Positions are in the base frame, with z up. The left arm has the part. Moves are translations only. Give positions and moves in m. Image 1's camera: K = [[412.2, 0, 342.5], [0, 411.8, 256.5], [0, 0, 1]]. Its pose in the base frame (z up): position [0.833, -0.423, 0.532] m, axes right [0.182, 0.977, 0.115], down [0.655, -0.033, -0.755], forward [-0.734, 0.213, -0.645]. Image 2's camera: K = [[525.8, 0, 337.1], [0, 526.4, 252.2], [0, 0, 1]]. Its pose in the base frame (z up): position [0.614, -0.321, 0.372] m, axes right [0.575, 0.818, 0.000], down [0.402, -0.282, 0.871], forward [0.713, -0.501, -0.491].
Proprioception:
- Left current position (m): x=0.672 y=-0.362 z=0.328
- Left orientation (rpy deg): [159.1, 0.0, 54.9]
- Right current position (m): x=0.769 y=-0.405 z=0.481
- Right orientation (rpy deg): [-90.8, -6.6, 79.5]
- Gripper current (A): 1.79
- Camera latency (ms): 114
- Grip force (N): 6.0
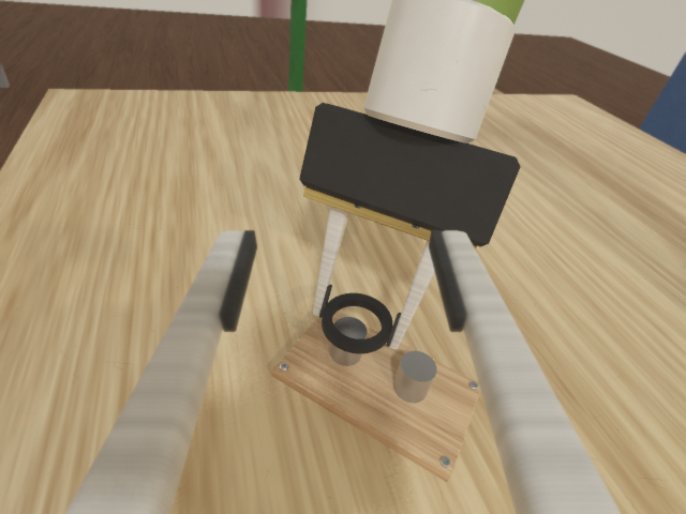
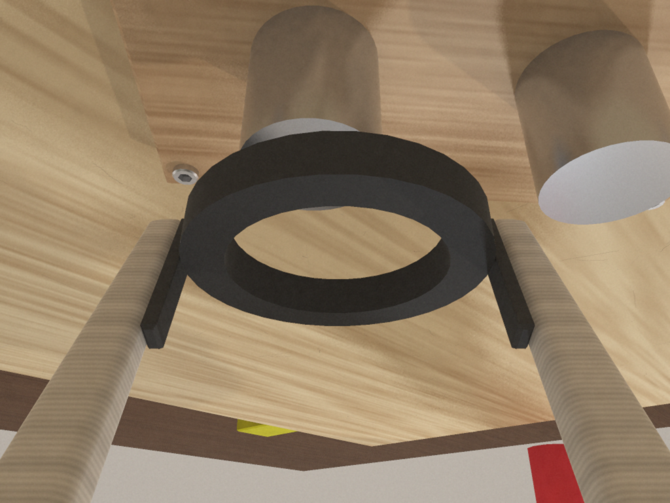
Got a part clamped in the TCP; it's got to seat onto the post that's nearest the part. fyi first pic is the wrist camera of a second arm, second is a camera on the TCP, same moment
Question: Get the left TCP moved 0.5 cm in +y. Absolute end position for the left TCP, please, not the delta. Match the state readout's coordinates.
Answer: x=0.672 y=-0.357 z=0.328
